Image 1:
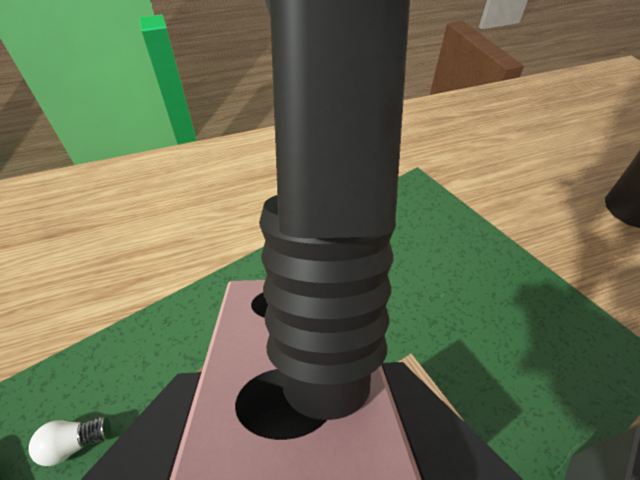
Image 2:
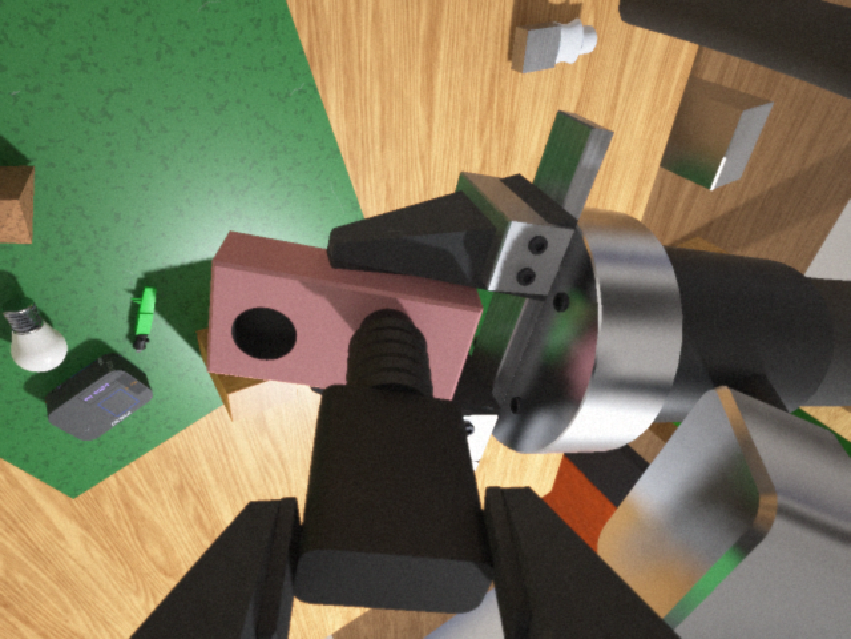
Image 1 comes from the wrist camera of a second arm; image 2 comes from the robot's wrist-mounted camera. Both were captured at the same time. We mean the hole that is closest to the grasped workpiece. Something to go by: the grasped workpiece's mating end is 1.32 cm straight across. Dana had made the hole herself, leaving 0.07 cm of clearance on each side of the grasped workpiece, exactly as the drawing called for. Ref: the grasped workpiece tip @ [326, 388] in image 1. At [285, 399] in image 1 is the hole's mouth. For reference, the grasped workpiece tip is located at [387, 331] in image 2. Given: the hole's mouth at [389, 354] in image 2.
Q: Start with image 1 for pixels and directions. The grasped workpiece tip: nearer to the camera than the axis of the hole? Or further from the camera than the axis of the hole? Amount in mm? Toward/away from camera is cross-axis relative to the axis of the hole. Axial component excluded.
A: further, 2 mm
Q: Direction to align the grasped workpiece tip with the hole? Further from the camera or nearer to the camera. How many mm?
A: nearer, 2 mm
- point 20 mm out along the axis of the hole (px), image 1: [280, 276]
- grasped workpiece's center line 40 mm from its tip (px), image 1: [327, 113]
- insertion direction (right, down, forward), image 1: [0.00, 0.94, 0.35]
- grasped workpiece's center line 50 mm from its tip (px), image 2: [392, 509]
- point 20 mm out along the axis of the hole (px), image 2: [391, 409]
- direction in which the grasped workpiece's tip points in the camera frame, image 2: [-0.08, -0.53, 0.85]
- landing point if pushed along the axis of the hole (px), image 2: [387, 331]
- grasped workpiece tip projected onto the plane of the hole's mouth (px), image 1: [326, 389]
